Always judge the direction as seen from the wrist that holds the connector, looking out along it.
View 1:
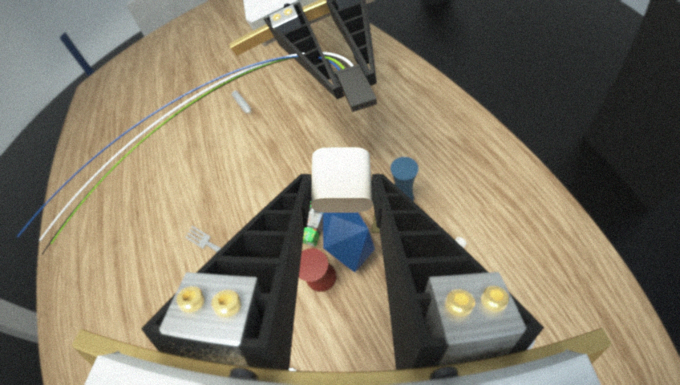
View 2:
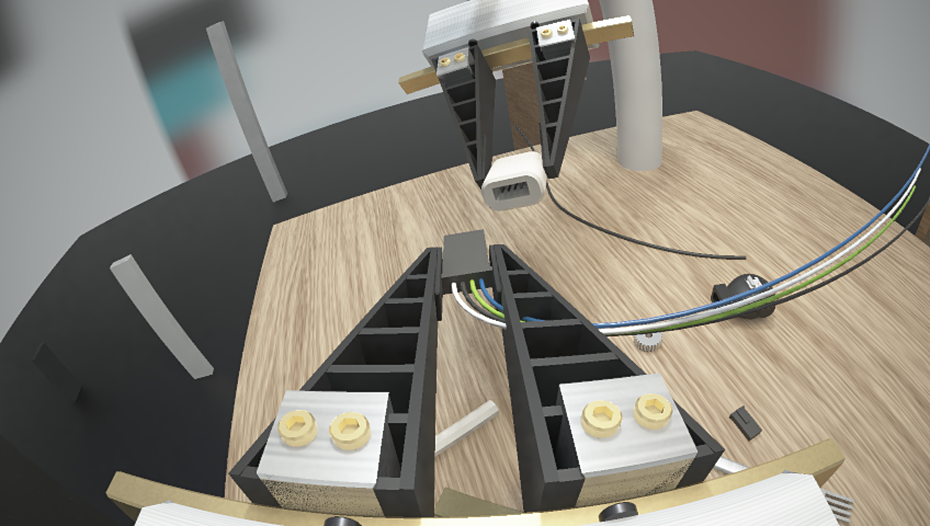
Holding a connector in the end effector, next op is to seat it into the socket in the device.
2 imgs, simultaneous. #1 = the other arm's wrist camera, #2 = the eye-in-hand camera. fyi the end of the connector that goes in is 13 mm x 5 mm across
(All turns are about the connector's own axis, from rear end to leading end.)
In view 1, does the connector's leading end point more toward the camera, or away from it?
Toward

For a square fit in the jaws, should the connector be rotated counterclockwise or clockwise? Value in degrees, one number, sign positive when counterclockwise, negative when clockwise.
-7
